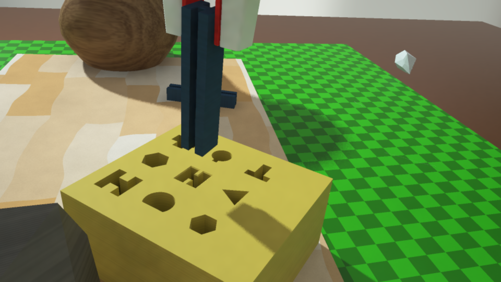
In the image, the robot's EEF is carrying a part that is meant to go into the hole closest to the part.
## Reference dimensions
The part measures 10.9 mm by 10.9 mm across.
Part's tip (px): [199, 146]
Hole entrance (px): [193, 176]
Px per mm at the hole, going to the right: 2.3
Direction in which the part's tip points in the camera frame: [-0.11, 0.80, 0.58]
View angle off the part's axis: 53.3°
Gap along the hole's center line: 16.9 mm
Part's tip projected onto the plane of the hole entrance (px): [198, 179]
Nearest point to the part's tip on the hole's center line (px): [193, 143]
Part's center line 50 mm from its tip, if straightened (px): [201, 26]
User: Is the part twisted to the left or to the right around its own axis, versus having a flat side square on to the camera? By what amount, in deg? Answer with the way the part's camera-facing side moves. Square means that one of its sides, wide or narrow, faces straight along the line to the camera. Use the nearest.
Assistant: Left, 35.3°
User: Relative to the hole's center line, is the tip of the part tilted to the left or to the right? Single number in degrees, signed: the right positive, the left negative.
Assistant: -0.7
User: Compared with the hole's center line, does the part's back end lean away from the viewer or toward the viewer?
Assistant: Toward
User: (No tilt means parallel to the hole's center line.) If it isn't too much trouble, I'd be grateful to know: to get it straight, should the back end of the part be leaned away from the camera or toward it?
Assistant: Away
